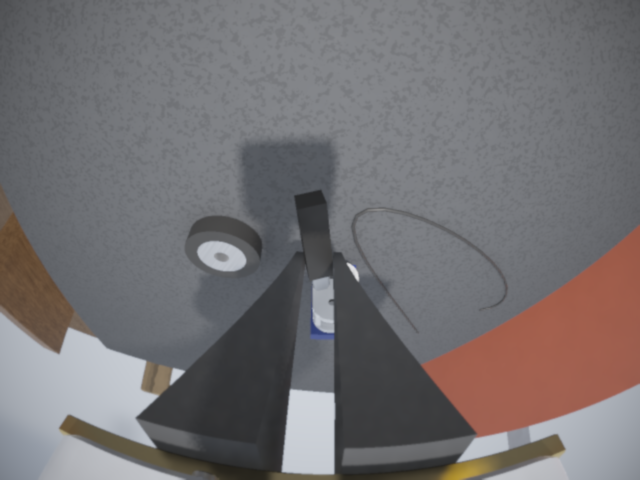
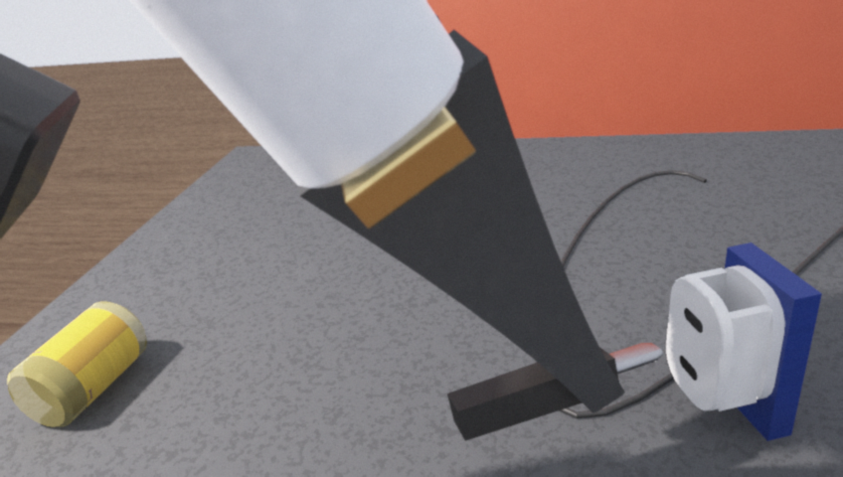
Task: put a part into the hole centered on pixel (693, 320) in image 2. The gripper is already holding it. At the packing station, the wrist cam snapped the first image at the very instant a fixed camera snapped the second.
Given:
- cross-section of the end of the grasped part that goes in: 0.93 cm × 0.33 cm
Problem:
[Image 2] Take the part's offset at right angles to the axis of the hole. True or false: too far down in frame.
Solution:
True

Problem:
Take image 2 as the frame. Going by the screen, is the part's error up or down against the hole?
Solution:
The error is down on the screen.

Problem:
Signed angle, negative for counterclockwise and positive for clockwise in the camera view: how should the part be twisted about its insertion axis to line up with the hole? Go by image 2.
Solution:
14.7°

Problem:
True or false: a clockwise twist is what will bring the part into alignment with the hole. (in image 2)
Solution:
True

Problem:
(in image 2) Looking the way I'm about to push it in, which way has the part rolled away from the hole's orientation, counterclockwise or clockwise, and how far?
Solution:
Counterclockwise, 14.7°.

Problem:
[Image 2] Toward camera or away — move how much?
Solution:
7 mm away from the camera.

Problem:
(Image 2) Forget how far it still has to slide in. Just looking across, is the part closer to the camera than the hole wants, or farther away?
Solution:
closer

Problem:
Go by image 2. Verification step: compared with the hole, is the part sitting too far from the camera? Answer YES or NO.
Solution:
NO

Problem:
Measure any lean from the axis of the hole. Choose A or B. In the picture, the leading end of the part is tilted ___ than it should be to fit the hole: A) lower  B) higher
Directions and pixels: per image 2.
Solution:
B

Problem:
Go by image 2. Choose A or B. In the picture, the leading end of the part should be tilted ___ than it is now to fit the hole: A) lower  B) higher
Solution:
A

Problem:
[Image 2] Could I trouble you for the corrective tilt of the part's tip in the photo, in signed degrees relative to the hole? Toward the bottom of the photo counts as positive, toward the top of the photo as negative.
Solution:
+5.5°

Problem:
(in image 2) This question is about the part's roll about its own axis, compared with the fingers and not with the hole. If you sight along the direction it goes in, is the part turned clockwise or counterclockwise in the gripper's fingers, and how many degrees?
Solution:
Counterclockwise, 15.4 degrees

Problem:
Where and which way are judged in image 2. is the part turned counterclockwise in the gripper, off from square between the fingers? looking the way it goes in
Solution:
yes
